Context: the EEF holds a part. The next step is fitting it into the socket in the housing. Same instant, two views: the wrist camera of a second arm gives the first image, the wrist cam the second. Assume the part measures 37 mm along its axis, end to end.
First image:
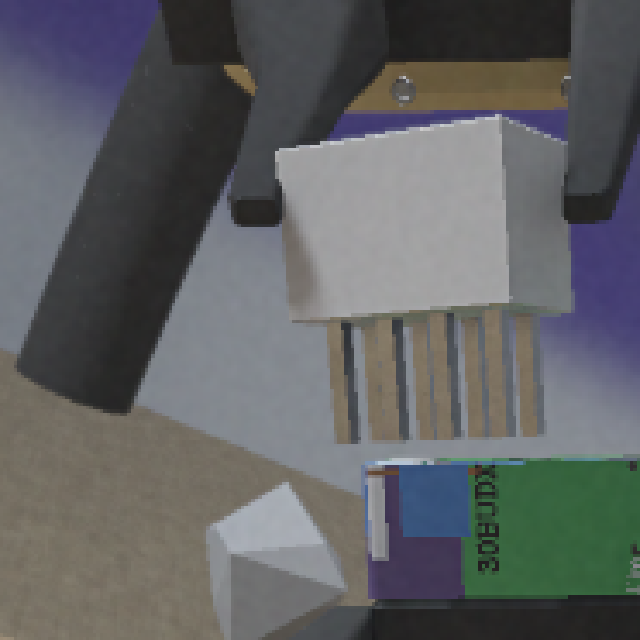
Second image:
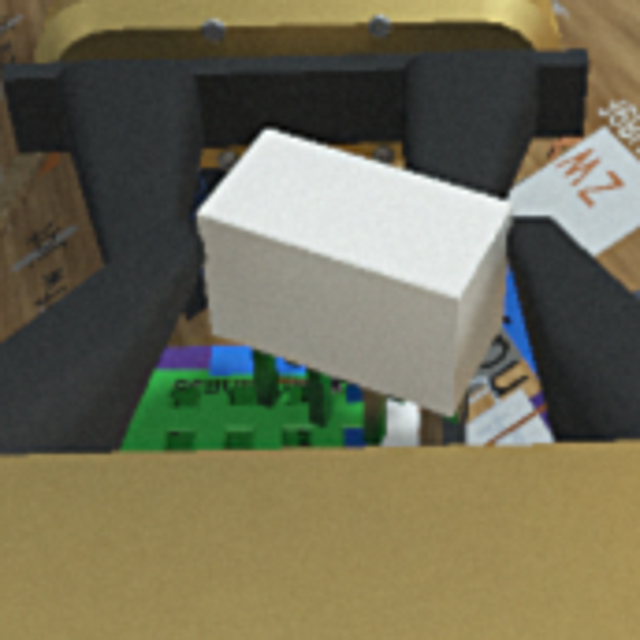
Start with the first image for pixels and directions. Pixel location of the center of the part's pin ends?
(439, 439)
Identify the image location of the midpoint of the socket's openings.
(534, 459)
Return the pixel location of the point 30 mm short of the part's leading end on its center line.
(424, 204)
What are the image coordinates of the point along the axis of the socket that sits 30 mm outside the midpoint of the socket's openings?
(527, 223)
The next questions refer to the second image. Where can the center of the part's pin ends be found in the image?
(360, 407)
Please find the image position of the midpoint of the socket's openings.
(269, 415)
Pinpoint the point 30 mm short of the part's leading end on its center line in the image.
(357, 251)
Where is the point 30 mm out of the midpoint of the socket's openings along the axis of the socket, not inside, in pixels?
(249, 262)
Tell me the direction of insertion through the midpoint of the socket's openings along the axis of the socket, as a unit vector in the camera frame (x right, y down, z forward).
[-0.01, 0.71, 0.70]
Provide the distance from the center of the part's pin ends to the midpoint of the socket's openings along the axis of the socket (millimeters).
2.7 mm
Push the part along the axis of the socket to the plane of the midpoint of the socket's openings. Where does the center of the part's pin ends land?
(361, 419)
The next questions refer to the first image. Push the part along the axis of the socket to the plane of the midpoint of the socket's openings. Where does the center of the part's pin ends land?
(440, 460)
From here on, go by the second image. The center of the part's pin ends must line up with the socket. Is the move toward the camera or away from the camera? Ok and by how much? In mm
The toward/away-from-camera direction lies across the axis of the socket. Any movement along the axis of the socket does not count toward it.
Away, 2.6 mm
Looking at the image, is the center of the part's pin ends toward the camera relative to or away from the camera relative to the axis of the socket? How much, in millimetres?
Toward, 2.6 mm
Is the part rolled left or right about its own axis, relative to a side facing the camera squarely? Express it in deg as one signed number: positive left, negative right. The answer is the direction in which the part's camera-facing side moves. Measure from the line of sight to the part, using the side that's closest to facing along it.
26.3
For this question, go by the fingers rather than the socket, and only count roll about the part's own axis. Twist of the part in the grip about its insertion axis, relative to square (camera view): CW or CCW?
CW
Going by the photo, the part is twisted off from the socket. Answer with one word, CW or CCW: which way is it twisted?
CW
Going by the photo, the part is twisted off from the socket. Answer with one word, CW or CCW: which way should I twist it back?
CCW
